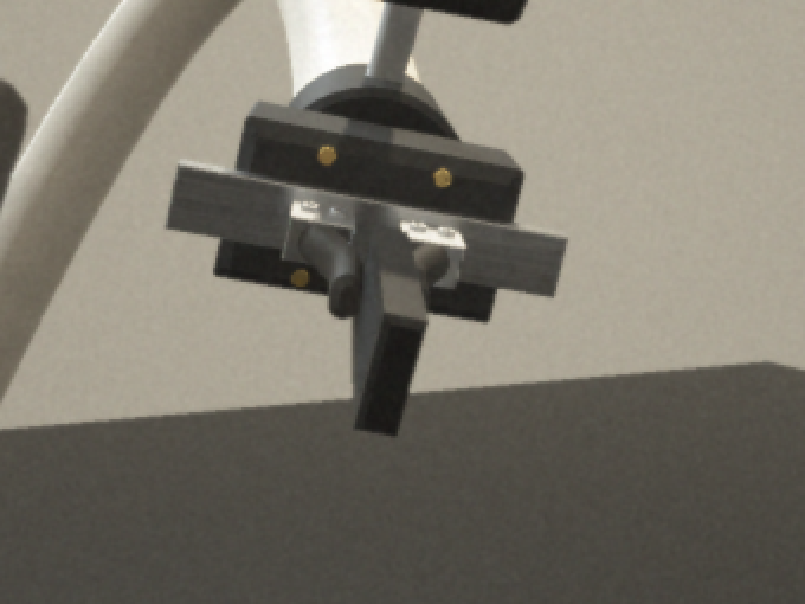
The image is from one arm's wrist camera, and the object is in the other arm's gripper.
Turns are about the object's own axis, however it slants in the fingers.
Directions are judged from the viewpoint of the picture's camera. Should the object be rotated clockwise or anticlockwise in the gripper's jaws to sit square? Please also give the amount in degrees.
Anticlockwise, 2 degrees
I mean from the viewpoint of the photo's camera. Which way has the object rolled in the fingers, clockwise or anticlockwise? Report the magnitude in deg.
Clockwise, 2 degrees
